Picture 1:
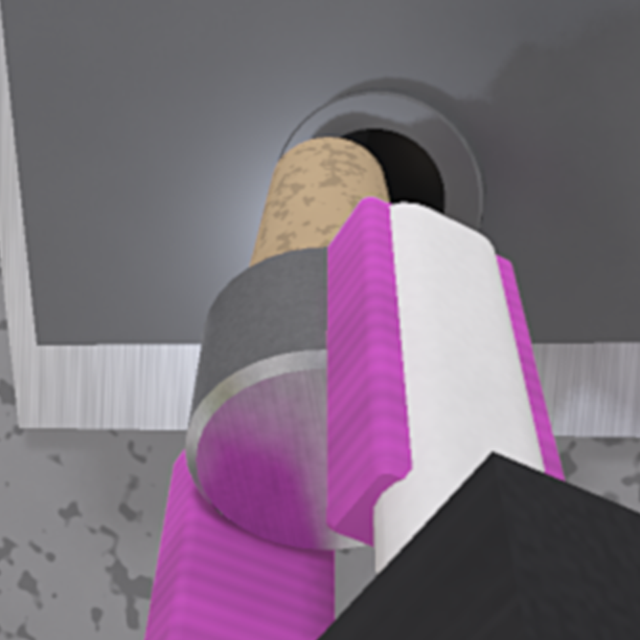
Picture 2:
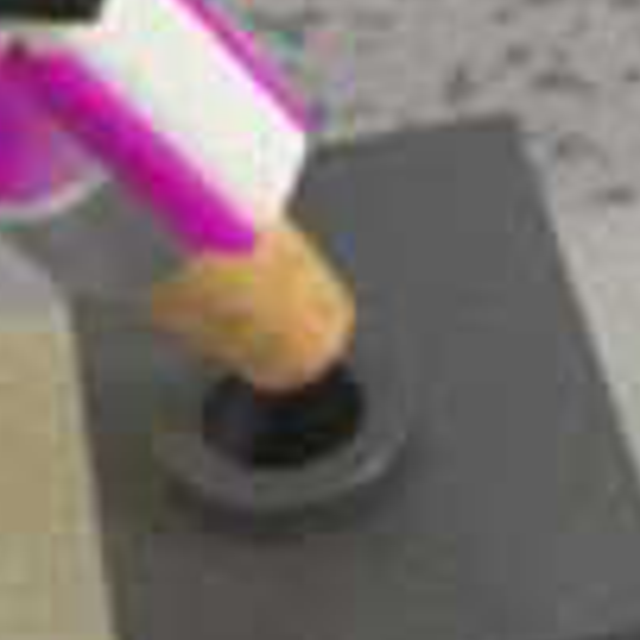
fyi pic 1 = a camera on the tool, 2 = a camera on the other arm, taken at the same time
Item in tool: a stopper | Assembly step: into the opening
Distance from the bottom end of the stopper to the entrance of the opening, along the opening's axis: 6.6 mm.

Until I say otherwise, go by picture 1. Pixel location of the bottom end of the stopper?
(327, 186)

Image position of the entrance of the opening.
(375, 197)

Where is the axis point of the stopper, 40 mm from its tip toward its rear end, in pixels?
(326, 449)

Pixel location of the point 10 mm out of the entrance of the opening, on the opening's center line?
(360, 213)

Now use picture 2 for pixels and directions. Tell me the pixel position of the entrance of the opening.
(282, 411)

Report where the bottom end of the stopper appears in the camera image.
(293, 331)

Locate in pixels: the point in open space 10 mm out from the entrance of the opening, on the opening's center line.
(268, 339)

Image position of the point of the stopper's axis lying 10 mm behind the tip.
(240, 282)

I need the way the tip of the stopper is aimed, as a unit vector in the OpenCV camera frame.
[0.39, 0.39, 0.84]

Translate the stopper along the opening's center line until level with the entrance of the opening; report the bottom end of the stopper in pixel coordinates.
(302, 378)

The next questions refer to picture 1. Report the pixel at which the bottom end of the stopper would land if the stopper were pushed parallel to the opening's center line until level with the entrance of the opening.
(339, 177)

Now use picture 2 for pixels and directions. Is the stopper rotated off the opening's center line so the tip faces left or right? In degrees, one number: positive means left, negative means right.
-24

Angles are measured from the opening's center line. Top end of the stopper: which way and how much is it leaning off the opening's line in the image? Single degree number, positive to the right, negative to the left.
-24°

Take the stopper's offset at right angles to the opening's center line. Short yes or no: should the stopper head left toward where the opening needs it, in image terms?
Yes

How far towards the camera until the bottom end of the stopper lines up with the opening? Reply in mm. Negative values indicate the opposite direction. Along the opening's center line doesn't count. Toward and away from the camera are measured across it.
4.4

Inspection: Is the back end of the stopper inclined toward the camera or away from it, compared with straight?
The back end is inclined 11° toward the camera.

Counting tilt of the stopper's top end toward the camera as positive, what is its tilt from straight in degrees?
11°

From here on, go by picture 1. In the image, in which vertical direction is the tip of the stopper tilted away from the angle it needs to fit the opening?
Up

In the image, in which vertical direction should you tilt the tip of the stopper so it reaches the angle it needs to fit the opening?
Down
